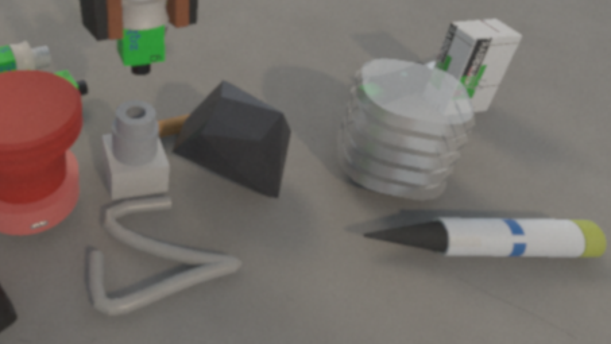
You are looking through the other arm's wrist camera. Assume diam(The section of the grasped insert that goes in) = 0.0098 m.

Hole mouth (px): [135, 111]
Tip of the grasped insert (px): [140, 71]
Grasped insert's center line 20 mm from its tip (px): [139, 33]
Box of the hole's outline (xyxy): [125, 105, 145, 118]
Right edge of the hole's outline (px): [145, 112]
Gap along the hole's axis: 22.3 mm
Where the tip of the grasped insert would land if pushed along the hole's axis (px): [139, 107]
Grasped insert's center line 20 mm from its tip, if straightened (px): [141, 36]

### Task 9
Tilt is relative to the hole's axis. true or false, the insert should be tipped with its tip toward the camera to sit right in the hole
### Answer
false

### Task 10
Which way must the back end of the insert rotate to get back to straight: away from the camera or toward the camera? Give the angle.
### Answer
Toward the camera, 8.5°

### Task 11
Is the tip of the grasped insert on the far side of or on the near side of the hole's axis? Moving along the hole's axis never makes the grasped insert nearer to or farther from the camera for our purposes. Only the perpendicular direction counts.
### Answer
Far side

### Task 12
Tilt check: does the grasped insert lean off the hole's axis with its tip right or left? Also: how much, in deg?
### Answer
3.1° right

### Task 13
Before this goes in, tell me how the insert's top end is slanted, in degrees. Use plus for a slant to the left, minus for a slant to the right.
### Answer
+3.1°

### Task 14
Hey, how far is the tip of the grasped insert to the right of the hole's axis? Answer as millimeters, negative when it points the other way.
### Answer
2.0
